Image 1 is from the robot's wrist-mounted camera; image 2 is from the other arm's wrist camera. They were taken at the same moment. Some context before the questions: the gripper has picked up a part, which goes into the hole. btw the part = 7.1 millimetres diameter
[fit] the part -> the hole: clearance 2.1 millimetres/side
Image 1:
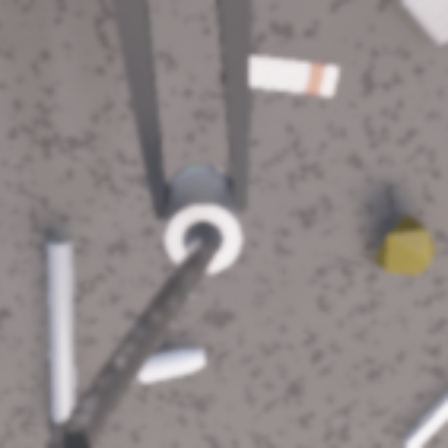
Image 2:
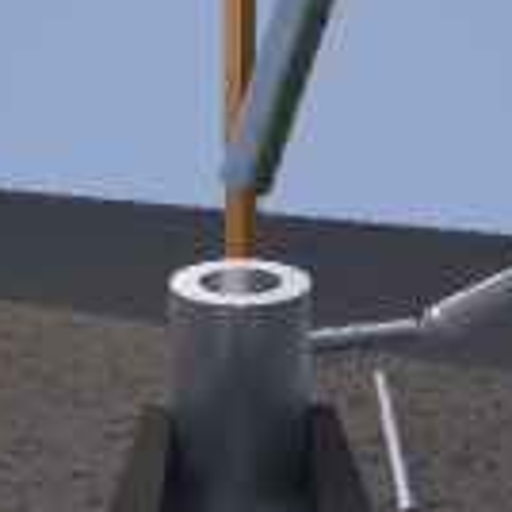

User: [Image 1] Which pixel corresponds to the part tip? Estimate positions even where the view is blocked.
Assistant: (202, 253)
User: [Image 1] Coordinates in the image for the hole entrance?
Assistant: (203, 239)
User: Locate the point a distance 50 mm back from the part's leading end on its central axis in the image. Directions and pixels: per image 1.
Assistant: (133, 353)
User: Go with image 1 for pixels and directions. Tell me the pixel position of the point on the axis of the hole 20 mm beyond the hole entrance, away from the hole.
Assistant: (205, 269)
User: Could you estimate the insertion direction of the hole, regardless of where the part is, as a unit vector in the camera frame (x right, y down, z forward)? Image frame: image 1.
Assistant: [0.14, -0.38, 0.91]
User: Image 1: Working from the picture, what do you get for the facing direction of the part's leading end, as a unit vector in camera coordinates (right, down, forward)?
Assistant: [0.43, -0.42, 0.80]
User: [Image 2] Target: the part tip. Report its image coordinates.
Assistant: (243, 186)
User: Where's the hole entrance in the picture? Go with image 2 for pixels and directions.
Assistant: (240, 281)
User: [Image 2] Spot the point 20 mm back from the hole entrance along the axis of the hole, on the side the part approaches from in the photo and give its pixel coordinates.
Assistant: (240, 132)
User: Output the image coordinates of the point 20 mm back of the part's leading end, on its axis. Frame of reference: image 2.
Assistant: (293, 36)
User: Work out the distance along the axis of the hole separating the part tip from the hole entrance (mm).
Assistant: 13 mm
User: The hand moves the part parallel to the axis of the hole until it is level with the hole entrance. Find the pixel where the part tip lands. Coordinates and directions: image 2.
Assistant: (243, 284)
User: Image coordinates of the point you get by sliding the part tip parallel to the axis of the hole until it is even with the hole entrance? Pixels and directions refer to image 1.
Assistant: (200, 234)
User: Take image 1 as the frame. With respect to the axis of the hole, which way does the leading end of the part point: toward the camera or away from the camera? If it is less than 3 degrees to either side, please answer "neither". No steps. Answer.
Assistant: neither
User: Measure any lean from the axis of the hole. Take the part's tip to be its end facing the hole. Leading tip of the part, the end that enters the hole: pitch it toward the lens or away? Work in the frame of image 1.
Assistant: Away
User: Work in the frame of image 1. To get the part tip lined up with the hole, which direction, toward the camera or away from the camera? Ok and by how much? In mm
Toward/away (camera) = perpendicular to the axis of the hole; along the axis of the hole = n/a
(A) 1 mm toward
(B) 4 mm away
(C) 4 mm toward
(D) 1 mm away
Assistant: D
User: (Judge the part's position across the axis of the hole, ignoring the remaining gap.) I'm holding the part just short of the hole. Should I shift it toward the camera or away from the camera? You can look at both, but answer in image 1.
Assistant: I should shift it away from the camera.
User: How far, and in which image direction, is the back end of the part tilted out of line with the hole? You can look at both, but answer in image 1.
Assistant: 18° to the left
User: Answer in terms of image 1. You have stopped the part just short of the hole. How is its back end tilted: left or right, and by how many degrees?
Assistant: Left, 18°
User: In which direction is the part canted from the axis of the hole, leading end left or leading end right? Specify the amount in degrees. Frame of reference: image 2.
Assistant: Left, 18 degrees
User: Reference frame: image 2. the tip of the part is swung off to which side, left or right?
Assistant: left
